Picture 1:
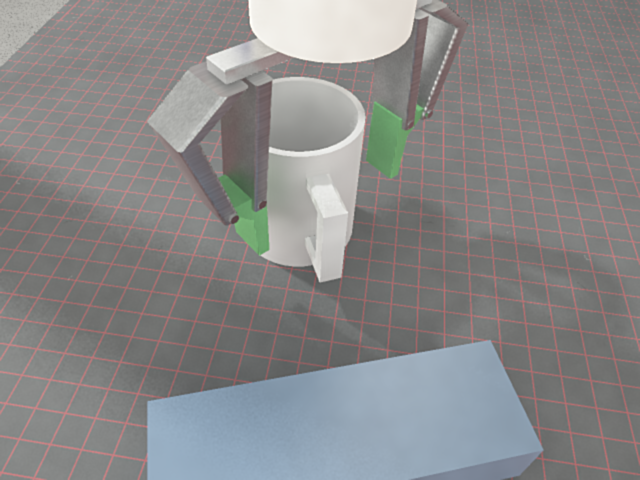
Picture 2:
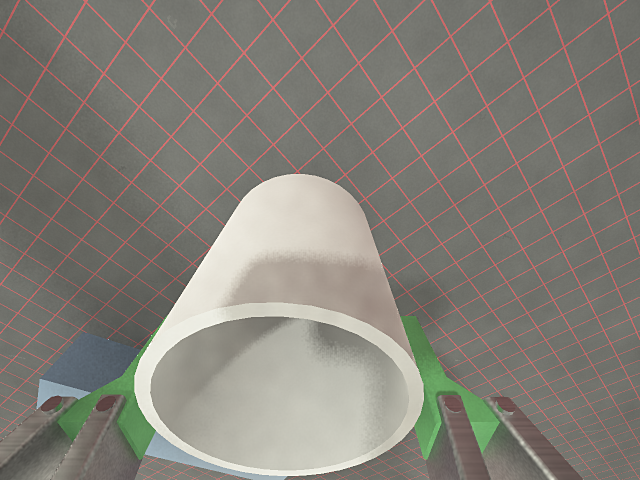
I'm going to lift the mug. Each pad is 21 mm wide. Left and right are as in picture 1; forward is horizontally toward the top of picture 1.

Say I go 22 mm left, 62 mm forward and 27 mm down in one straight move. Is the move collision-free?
No
